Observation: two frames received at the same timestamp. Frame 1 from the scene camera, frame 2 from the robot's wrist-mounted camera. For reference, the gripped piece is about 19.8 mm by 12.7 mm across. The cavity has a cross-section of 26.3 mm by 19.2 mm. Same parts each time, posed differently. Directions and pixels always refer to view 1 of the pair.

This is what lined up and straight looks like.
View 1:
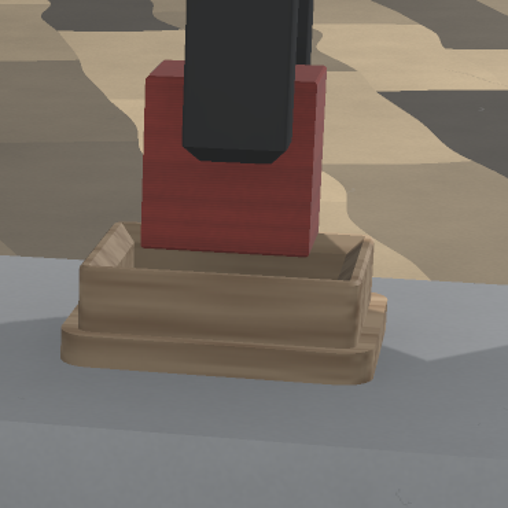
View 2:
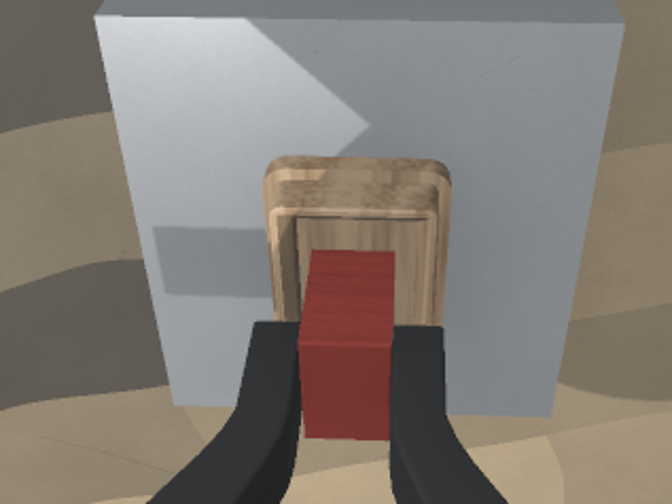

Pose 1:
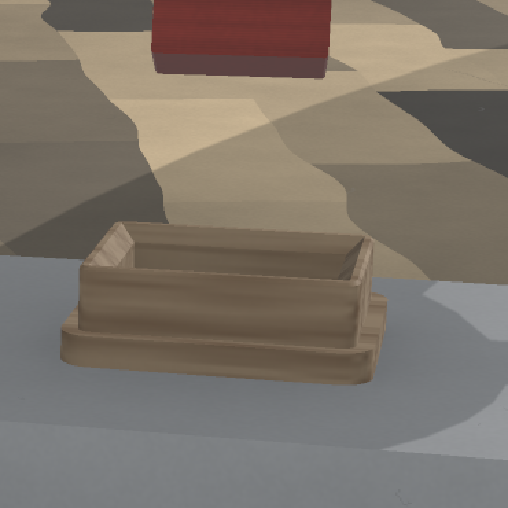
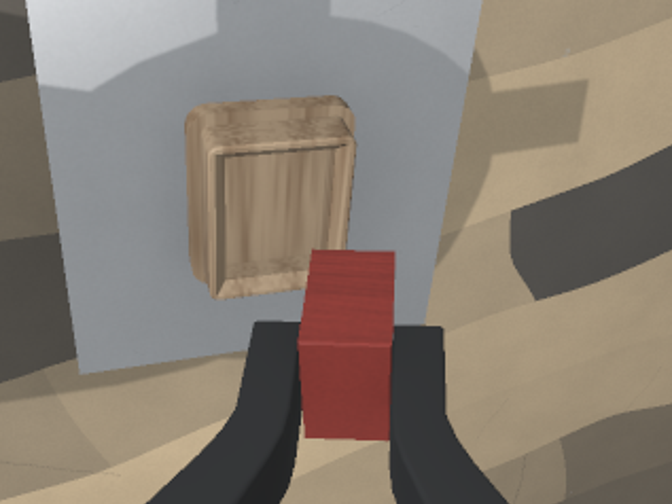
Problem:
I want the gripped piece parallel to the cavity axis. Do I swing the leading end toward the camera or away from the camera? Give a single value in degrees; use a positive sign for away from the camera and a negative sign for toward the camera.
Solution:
20.3
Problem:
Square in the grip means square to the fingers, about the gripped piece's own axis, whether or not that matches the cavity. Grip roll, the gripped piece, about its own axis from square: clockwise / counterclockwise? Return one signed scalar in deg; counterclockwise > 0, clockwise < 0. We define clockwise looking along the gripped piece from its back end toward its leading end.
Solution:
0.0
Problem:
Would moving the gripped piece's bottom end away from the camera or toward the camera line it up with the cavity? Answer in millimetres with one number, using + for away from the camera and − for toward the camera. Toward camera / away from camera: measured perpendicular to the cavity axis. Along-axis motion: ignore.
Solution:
6.4
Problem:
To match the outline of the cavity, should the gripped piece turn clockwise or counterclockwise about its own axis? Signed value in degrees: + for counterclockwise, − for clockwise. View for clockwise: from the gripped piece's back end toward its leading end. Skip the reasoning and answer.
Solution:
-5.8
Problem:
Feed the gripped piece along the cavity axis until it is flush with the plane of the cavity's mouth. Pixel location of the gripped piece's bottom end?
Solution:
(231, 262)
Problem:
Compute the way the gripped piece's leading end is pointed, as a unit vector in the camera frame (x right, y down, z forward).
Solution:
[-0.06, 1.00, -0.05]

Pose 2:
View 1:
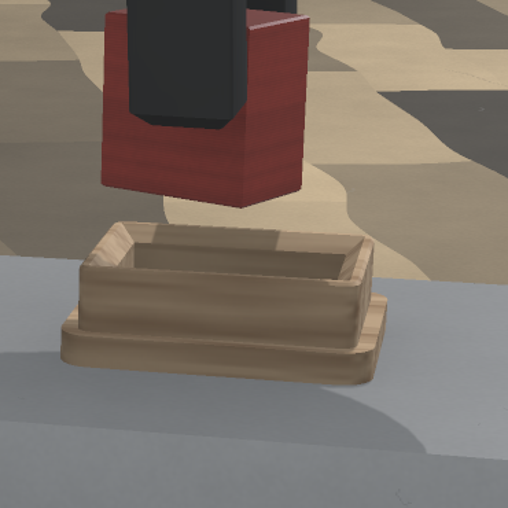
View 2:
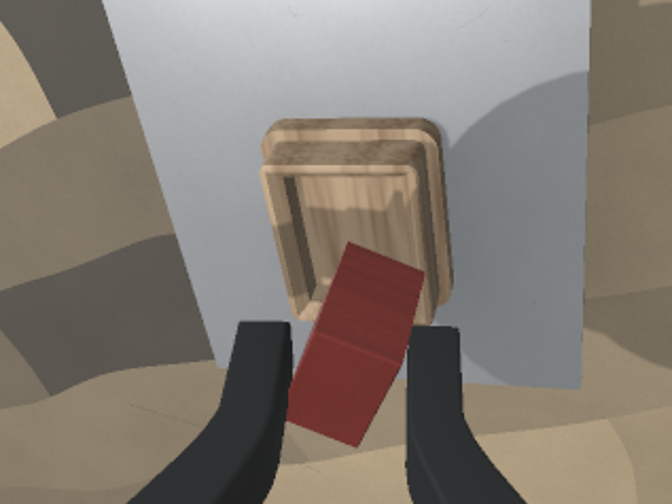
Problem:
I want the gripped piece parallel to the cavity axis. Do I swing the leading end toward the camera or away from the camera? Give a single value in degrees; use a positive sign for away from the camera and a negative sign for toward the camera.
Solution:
0.0
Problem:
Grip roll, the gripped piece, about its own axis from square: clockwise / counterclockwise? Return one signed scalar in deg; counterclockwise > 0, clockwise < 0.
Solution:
-18.6
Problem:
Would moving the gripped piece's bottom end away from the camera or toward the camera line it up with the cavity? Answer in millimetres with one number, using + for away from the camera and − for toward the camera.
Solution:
3.9
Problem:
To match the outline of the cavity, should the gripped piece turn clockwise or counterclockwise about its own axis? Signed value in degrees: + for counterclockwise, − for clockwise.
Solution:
25.9
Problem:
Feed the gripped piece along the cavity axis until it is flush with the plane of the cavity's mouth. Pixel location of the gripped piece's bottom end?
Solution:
(198, 256)
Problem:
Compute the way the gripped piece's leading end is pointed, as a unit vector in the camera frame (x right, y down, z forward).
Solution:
[0.01, 0.96, 0.29]
